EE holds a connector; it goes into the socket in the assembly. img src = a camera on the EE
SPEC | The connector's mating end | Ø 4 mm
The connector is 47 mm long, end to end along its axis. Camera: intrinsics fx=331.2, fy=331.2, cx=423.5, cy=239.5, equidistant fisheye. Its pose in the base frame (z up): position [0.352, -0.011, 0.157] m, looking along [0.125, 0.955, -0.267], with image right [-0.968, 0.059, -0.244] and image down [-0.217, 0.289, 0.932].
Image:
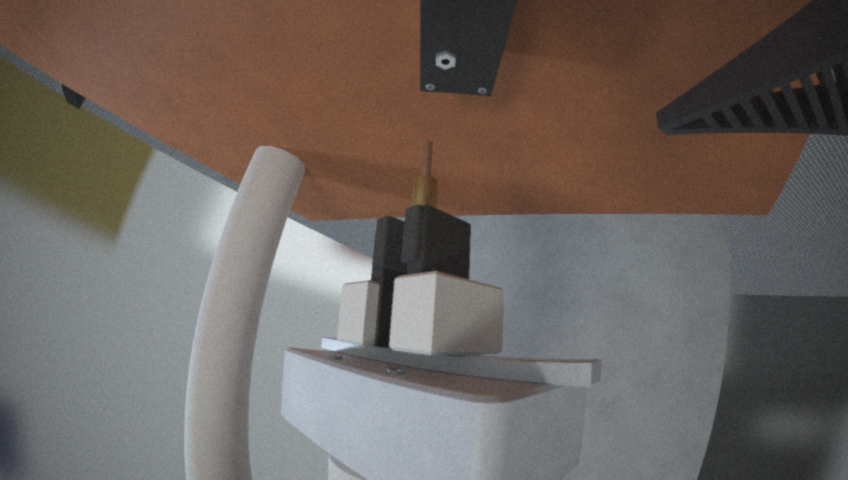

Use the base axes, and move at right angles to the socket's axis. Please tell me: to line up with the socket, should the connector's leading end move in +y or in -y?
-y
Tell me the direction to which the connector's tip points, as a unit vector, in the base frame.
[0.19, -0.04, -0.98]
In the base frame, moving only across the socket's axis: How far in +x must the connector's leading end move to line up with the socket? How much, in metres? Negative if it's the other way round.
-0.0064
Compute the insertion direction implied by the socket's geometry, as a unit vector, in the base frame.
[0.19, -0.01, -0.98]
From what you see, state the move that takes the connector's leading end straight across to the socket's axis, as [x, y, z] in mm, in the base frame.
[-6.4, -5.9, -1.2]
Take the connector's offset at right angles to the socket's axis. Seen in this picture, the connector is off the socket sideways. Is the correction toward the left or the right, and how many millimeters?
Toward the right, 6.2 mm
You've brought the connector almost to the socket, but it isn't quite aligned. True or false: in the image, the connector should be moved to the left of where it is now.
False
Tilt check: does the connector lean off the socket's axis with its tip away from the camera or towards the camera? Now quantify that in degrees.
1° towards
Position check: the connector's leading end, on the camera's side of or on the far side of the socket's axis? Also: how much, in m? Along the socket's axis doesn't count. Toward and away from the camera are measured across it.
0.0062 m to the far side
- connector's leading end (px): (428, 141)
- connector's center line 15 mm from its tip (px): (426, 174)
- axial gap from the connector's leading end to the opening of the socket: 0.0424 m
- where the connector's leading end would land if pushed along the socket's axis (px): (432, 70)
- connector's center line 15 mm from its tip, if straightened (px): (426, 173)
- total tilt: 1°
